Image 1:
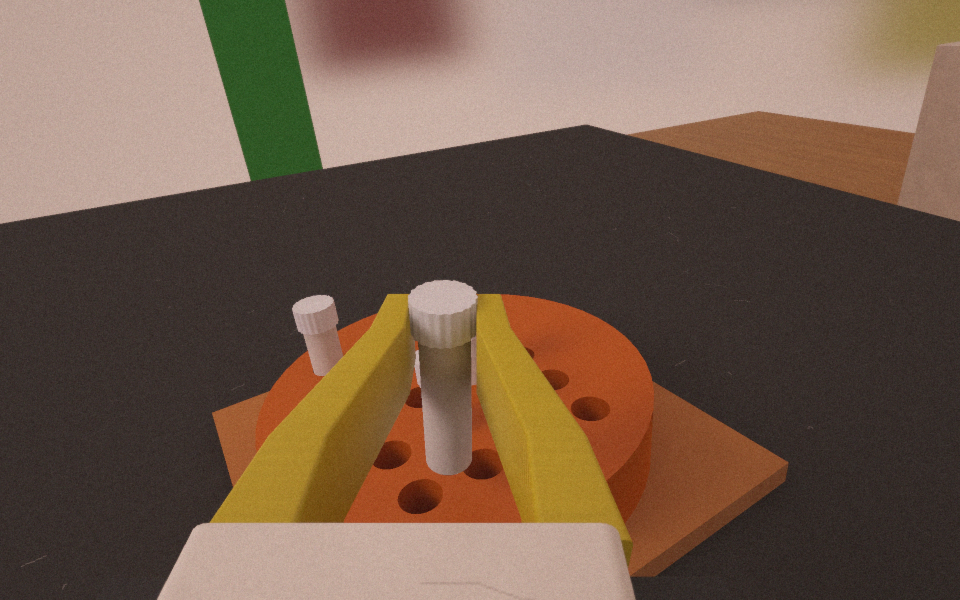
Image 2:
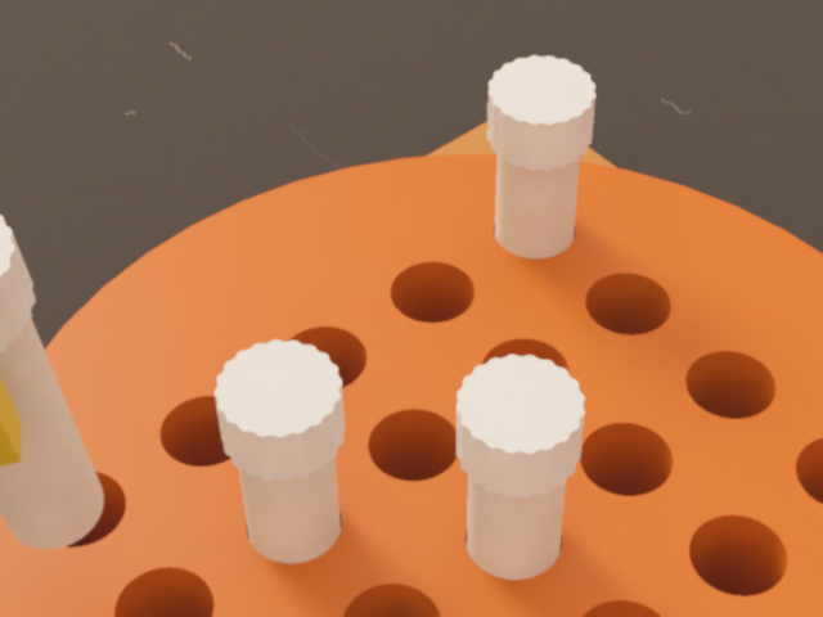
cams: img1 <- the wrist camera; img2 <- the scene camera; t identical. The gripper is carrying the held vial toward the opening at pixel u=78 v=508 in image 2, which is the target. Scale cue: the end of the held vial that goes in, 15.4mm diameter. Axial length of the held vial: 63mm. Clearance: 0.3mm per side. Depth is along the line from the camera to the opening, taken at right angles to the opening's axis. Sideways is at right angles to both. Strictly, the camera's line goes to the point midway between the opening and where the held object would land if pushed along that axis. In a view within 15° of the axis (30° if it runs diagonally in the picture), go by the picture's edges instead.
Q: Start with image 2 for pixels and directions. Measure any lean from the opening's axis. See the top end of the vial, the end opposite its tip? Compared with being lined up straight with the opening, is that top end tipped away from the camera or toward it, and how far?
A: Toward the camera, 4.6 degrees.
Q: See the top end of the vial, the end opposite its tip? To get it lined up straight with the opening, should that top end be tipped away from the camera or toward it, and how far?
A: Away from the camera, 4.6 degrees.
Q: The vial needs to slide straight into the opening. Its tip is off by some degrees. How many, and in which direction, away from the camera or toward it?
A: 4.6 degrees, away from the camera.
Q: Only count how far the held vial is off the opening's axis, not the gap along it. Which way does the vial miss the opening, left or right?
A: left
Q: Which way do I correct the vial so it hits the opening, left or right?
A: right
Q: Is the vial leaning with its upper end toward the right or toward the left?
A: Its upper end is leaning toward the left.
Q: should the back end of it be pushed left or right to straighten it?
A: right
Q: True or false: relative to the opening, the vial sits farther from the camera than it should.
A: False
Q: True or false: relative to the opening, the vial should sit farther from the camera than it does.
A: True
